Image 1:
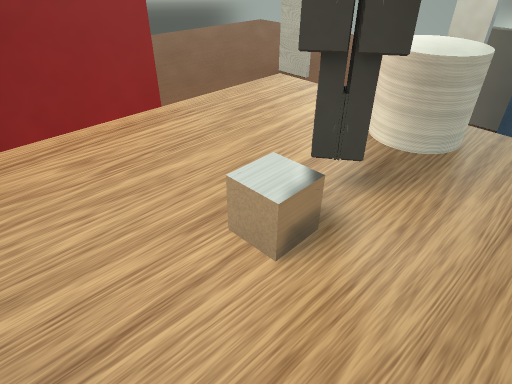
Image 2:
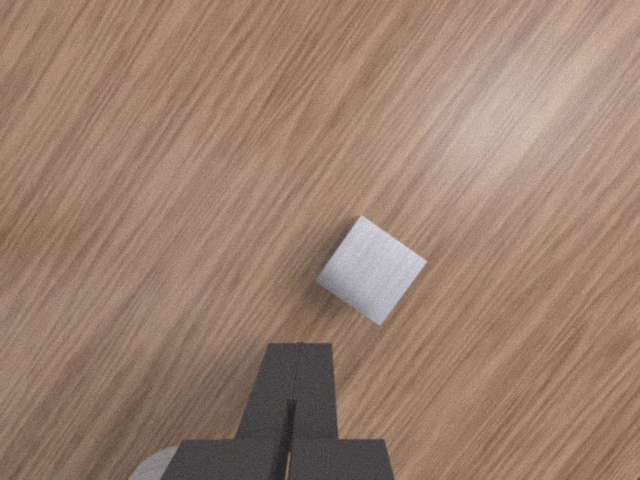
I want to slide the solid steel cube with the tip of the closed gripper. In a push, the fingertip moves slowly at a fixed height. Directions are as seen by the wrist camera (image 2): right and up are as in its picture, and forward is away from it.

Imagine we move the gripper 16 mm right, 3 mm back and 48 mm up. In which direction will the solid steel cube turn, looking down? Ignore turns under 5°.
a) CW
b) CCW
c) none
a

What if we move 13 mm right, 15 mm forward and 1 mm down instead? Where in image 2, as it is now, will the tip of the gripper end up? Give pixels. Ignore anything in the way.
(329, 351)
